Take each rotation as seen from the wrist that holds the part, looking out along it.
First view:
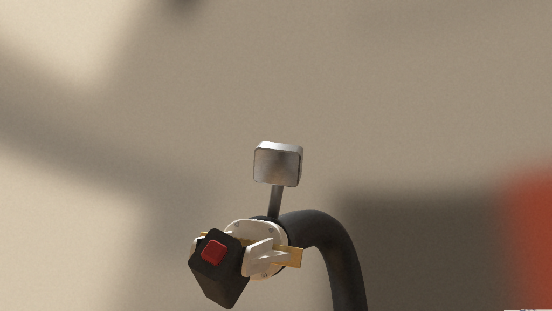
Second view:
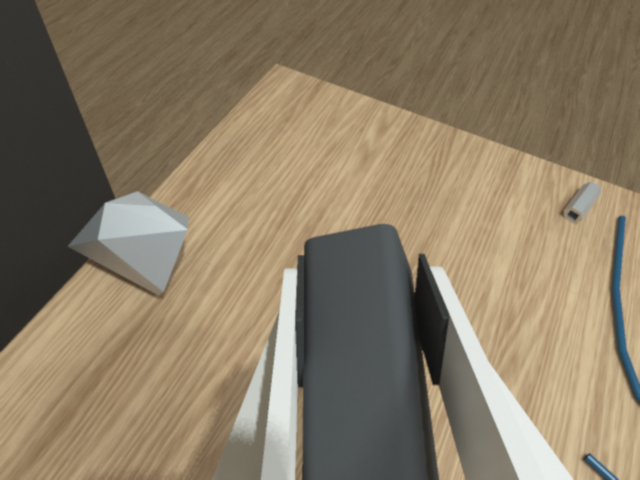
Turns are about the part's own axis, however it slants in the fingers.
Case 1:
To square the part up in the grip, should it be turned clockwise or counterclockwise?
Clockwise
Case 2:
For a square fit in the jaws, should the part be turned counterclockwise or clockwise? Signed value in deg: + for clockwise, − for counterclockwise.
19
